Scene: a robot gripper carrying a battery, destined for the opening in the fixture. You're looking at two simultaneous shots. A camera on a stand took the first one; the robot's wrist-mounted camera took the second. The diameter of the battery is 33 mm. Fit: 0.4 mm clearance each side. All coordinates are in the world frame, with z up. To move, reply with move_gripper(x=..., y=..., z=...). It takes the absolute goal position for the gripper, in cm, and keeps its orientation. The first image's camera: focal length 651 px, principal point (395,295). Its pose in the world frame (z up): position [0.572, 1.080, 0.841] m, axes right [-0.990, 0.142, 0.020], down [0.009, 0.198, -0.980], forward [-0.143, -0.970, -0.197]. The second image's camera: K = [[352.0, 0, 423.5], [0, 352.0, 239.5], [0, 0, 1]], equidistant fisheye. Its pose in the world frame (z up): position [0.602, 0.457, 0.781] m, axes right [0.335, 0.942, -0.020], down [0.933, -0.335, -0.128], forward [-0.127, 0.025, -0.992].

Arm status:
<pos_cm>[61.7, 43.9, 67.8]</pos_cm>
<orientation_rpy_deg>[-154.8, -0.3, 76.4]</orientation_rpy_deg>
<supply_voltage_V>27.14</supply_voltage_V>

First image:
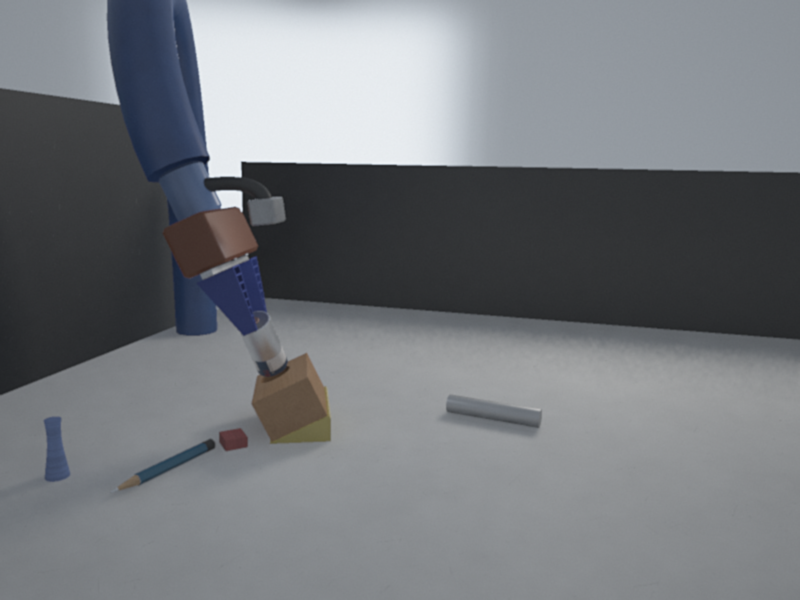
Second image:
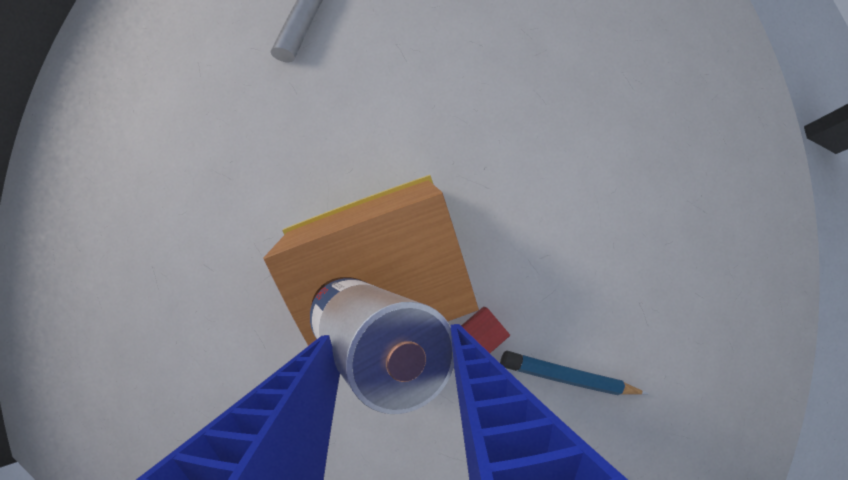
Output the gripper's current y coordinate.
43.9
